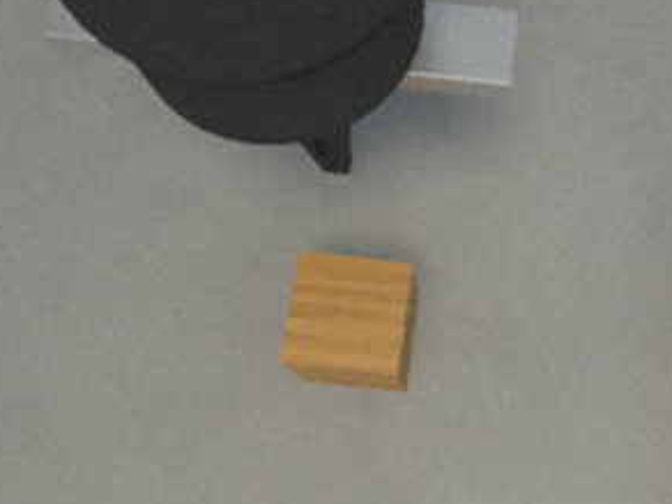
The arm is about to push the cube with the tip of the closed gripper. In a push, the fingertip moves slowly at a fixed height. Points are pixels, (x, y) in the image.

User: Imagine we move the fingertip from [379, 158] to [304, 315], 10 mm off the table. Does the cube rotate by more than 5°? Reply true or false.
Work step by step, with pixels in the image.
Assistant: In the image, it goes mostly down.
The center of mass is at [356, 326]. Projected to the push's height, it's at [358, 330].
The push's line passes left of the center of mass.
Pushing down, left of the center of mass, turns it counterclockwise.
Answer: true
